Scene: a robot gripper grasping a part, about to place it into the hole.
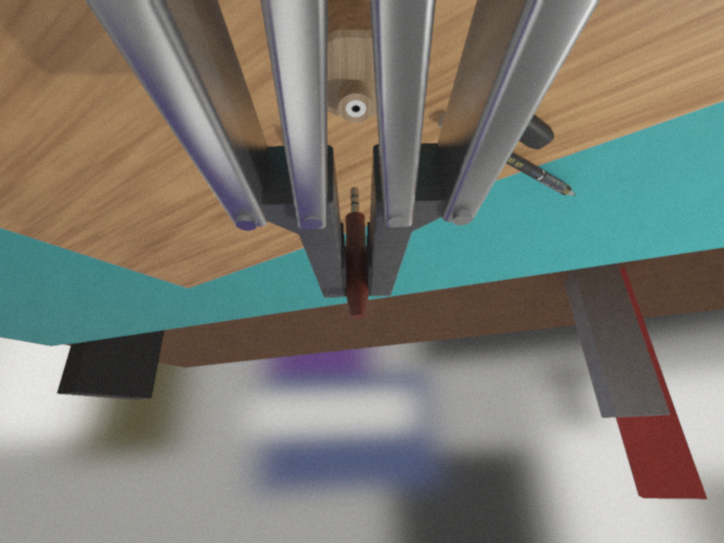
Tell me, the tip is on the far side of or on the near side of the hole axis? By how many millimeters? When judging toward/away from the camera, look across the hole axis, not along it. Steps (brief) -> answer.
Tip at [354, 188], hole at [355, 108]
Gap along the axis ≈ 43.8 mm
Pushed straight in, it lands at [352, 111]
Its miss has a component of 2.5 px to the far side
Scale that way ≈ 1.77 px/mm
Offset = 2.5 / 1.77 = 1.4 mm
So: 1.4 mm to the far side

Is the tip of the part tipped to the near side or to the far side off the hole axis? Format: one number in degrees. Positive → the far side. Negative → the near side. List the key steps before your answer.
Tip at [354, 188]
50 mm back along its center line: [357, 302]
If it were straight, that would be at [357, 302]
The difference has a component of 0.0 px to the far side
At about 0.91 px/mm, that's 0.0 / 0.91 = 0.0 mm
Its back end leans asin(0.0 / 50) = 0° that way
So: 0
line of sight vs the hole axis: 42°
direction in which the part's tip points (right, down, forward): [-0.04, -0.92, 0.40]
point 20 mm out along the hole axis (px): [357, 142]
